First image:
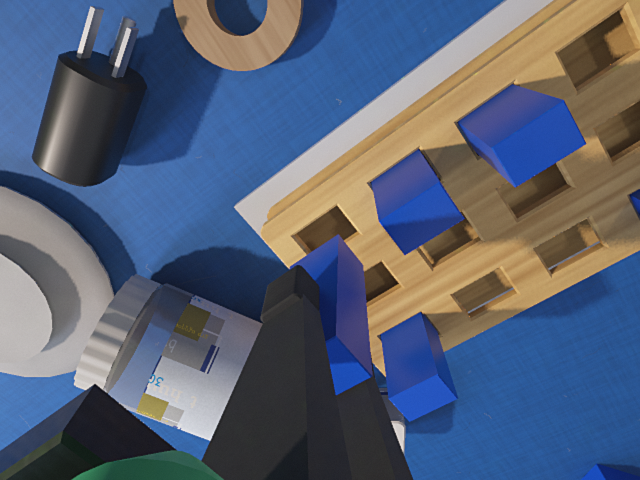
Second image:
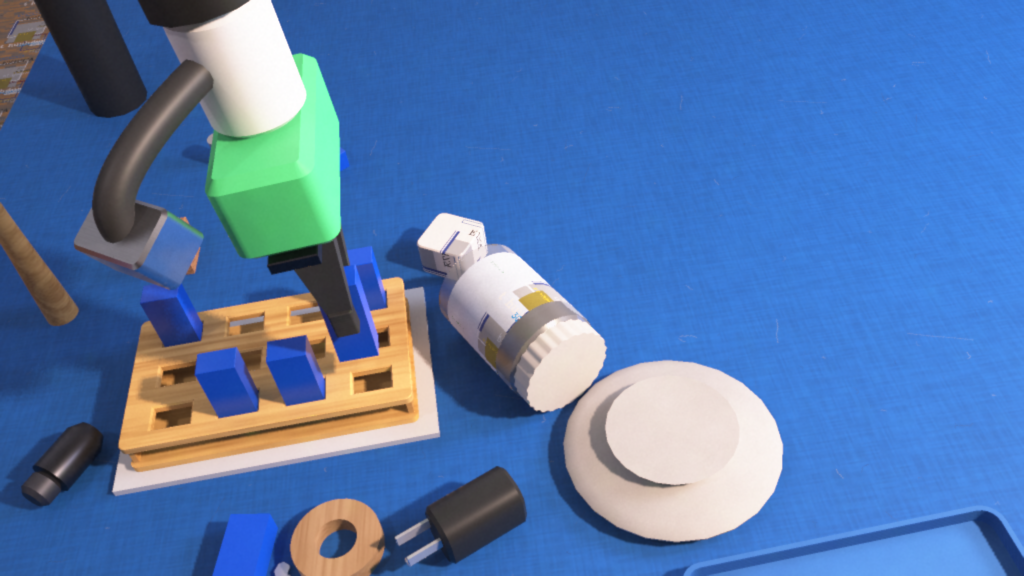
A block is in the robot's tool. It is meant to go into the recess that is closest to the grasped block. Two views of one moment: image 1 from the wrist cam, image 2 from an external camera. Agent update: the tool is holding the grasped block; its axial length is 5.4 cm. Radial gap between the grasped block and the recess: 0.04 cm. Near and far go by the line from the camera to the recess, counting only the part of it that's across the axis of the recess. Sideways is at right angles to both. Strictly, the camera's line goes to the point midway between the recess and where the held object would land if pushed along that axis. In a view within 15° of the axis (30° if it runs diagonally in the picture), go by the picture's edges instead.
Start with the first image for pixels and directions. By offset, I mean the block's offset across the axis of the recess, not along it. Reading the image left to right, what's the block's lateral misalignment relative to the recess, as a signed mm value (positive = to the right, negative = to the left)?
+0.8 mm

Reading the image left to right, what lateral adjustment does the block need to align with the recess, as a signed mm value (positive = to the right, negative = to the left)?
-0.8 mm
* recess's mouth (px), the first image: (326, 235)
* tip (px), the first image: (326, 265)
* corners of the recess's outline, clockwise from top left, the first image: (293, 236), (337, 205), (359, 234), (316, 263)
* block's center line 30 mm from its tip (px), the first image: (322, 316)
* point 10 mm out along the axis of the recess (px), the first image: (325, 246)
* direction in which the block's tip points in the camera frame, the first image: [0.05, -0.43, 0.90]
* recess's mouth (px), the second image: (371, 379)
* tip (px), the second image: (359, 349)
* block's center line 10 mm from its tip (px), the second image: (354, 336)
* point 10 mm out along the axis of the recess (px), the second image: (367, 367)
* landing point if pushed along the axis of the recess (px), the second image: (369, 379)
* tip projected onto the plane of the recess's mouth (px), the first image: (328, 234)
